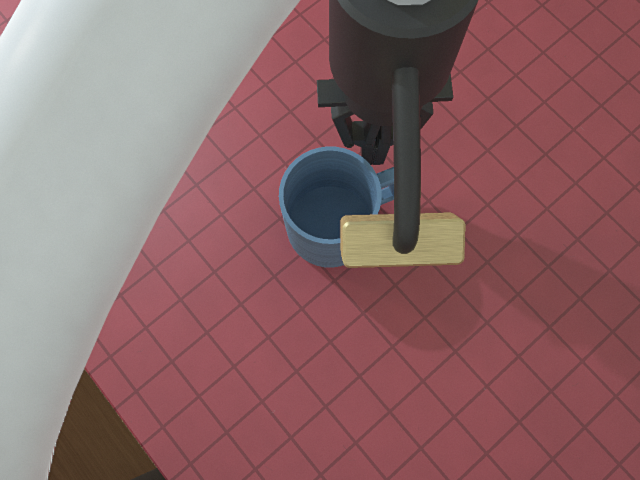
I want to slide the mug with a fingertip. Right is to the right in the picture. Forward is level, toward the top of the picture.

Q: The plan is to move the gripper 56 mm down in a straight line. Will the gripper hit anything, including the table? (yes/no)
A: yes
